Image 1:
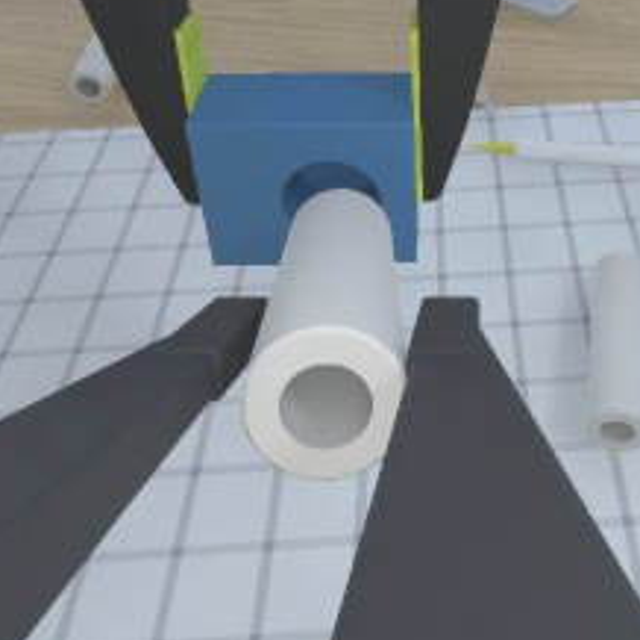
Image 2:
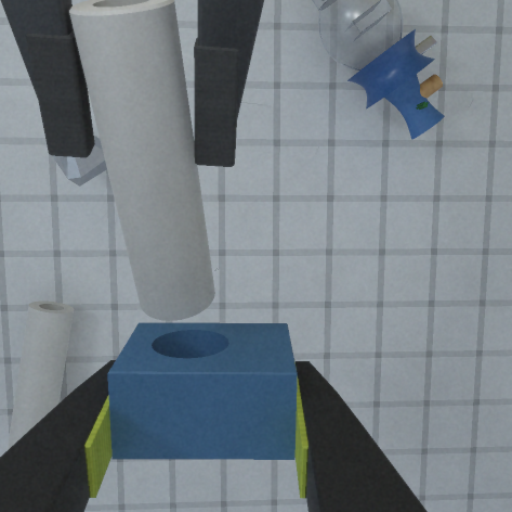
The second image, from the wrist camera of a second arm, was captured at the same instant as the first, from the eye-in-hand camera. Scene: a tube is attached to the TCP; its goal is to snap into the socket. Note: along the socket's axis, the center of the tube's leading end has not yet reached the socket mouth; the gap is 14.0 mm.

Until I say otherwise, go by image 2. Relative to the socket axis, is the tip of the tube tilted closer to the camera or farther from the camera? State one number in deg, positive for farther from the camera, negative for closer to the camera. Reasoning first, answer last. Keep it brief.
If it were straight, the tube would be seen about 74° from end-on
It's seen about 53° from end-on
Its back end leans 74 - 53 = 21° closer to the camera, so its tip points farther from the camera
Final answer: 21
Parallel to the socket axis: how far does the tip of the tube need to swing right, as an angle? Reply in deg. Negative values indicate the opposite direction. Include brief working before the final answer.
Tip at [177, 296]
50 mm back along its center line: [144, 118]
If it were straight, that would be at [173, 106]
The difference has a component of 26.7 px left
At about 4.26 px/mm, that's 26.7 / 4.26 = 6.3 mm
Its back end leans asin(6.3 / 50) = 7° that way, so its tip points right
Final answer: -7
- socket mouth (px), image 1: [331, 202]
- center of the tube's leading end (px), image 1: [341, 238]
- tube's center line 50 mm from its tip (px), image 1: [332, 331]
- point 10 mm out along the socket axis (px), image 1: [327, 230]
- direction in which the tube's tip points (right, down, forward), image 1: [-0.14, -0.22, 0.96]
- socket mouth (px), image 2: [190, 343]
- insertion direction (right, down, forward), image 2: [-0.01, 0.97, 0.22]
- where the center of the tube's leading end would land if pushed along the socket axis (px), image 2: [178, 344]
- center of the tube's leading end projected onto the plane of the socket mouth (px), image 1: [346, 198]
